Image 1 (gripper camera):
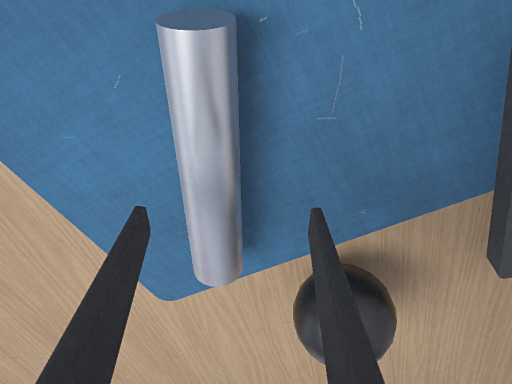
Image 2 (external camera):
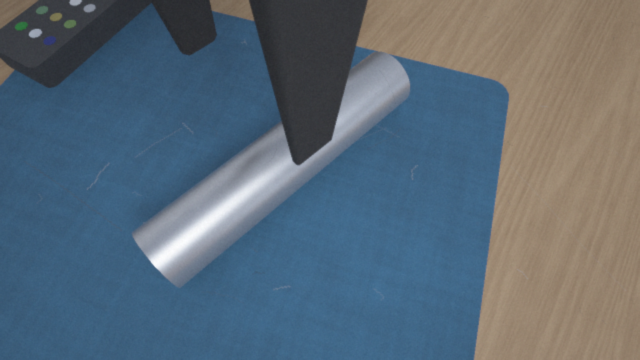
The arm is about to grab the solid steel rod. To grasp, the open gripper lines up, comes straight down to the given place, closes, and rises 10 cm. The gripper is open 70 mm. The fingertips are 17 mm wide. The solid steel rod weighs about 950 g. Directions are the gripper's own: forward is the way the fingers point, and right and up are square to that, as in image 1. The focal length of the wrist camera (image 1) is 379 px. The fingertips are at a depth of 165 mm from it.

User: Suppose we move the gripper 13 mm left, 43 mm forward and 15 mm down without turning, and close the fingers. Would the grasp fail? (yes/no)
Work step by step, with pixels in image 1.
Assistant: Open fingertips: [146, 185] and [273, 186]
Their height above the table: 14 mm
Way in: clear.
The fingers overlap it by 18 mm from their tips.
Width at the pads: 32 mm
Once gripped, the pads press on it head-on.
Weight: about 950 g
Center of mass: [209, 172], 11 mm horizontally from the middle of where it's gripped
The pads can hold that.
Answer: no

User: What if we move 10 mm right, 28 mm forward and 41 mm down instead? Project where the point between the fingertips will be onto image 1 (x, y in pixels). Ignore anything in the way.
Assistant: [251, 239]

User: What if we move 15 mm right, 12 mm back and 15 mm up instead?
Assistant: [265, 211]

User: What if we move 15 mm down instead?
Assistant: [230, 242]

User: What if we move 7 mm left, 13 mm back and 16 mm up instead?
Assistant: [206, 211]

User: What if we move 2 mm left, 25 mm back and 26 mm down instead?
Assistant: [222, 304]

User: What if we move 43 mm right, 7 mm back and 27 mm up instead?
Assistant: [339, 180]
